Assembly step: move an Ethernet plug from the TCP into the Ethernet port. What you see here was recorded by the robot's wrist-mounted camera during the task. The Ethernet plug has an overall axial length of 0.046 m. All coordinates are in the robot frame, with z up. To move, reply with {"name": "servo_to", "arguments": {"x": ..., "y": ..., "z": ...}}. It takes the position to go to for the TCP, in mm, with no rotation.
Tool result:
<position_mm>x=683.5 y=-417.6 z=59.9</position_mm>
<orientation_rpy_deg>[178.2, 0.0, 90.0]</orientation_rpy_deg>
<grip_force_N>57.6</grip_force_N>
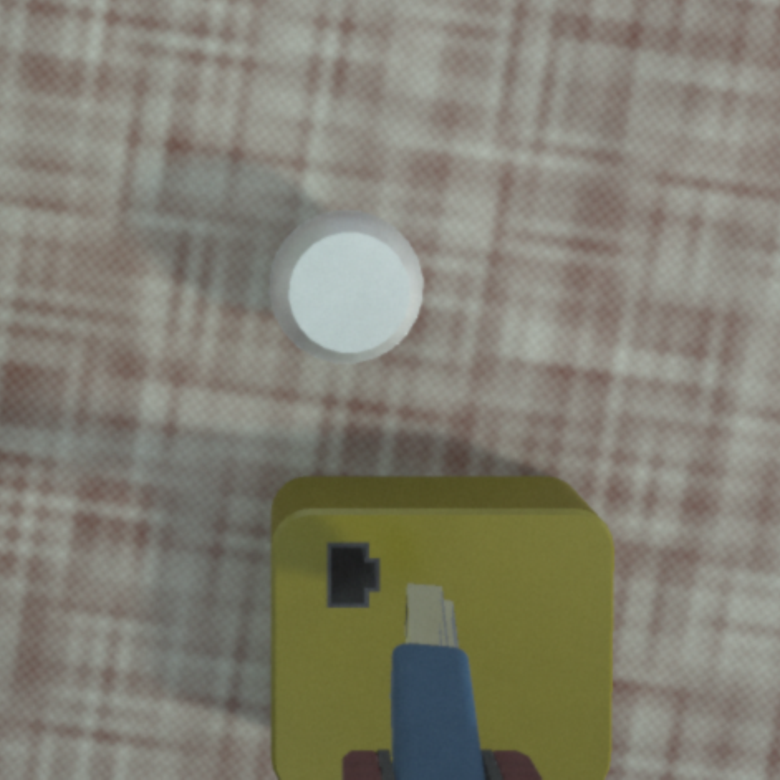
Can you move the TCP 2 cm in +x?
{"name": "servo_to", "arguments": {"x": 703.5, "y": -417.6, "z": 59.9}}

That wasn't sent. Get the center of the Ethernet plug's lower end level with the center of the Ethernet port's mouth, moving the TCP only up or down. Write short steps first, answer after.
Now at x=683.5 y=-417.6 z=59.9
Move by x=0.0 y=0.0 z=-11.1
x: 683.5 + 0.0 = 683.5
y: -417.6 + 0.0 = -417.6
z: 59.9 - 11.1 = 48.8
Answer: {"name": "servo_to", "arguments": {"x": 683.5, "y": -417.6, "z": 48.8}}
